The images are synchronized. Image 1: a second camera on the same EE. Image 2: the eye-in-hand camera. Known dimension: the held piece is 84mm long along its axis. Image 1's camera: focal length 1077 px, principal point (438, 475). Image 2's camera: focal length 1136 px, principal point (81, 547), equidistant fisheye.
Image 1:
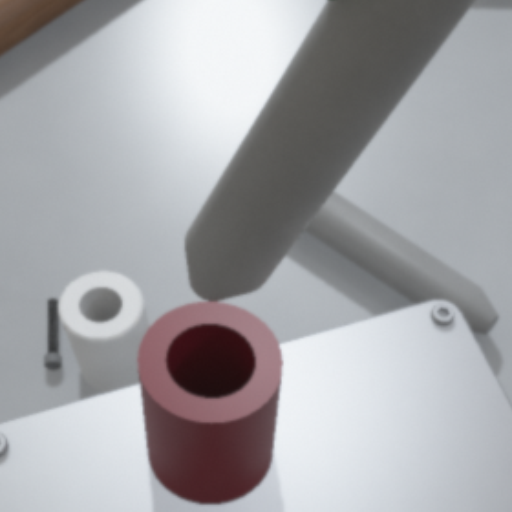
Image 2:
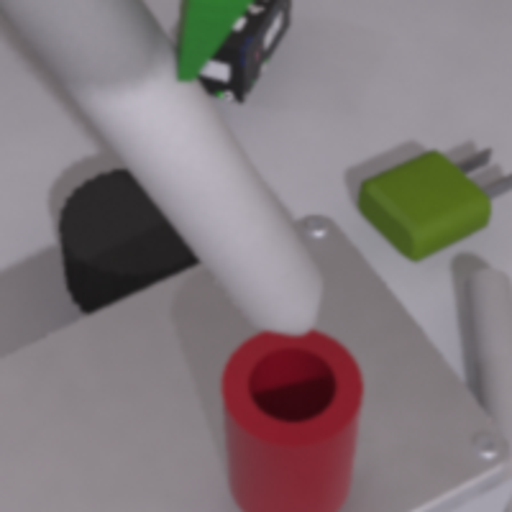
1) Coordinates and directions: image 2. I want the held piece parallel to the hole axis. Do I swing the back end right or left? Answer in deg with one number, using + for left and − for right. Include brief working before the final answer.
Leading end at (298, 318)
50 mm back along its center line: (164, 128)
If it were straight, that would be at (301, 91)
The difference has a component of 136.7 px left
At about 7.78 px/mm, that's 136.7 / 7.78 = 17.6 mm
Its back end leans asin(17.6 / 50) = 21° that way, so its leading end points right
So: -21
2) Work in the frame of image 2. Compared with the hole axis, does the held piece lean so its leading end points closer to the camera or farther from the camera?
Farther
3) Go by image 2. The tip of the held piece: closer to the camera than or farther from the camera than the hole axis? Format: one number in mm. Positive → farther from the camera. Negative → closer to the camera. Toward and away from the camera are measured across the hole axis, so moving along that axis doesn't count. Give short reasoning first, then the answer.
Image 2: leading end at (298, 318), hole at (292, 384)
Image 1: leading end at (208, 284), hole at (211, 360)
Let g be the gap along the axis, d the offset away from image 2's camera, and s the offset to the right in image 2
s ≈ 0.8 mm
In image 2 it looks 10.8 mm out along the axis: 0.54 g + 0.84 d = 10.8
In image 1 it looks 12.2 mm out along the axis: 0.53 g - 0.83 d + 0.17 s = 12.2
Solving: g = 21.4 mm, d = -0.9 mm
So: -0.9
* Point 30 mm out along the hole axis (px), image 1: (211, 256)
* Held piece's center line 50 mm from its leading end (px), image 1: (351, 72)
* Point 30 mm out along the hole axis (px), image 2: (294, 281)
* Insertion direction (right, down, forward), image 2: [0.15, 0.42, 0.90]
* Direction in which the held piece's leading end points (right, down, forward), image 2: [0.49, 0.34, 0.80]
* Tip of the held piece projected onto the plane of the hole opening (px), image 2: (296, 388)
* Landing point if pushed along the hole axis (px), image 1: (208, 355)
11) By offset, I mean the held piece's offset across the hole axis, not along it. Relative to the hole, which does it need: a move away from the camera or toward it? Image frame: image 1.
toward
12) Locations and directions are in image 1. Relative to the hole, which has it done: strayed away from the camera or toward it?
away
